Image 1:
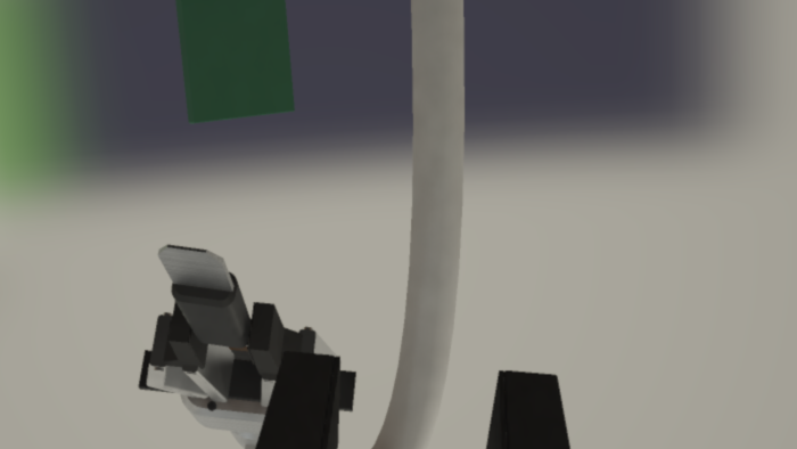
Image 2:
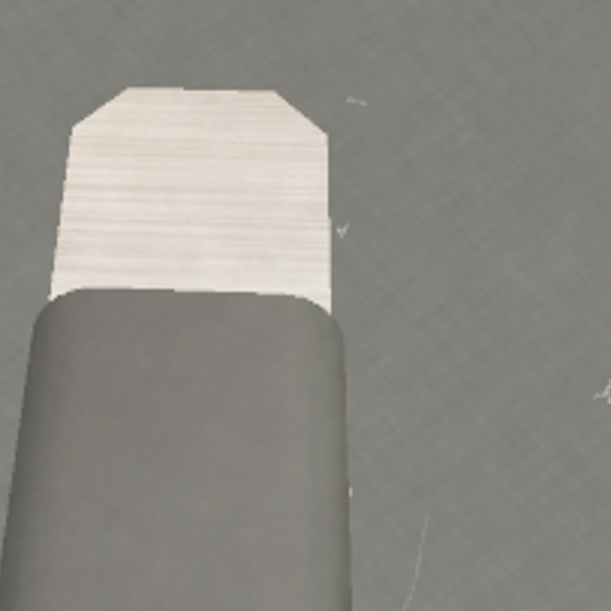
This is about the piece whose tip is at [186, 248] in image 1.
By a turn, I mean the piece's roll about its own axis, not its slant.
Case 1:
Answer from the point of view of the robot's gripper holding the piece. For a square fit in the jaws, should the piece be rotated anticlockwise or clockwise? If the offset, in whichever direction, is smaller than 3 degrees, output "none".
none

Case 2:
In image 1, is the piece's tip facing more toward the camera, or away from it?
toward

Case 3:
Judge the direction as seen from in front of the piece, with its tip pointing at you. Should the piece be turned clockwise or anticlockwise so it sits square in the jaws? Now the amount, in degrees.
2 degrees anticlockwise

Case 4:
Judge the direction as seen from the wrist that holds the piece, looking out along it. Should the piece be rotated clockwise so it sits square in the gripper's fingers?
yes
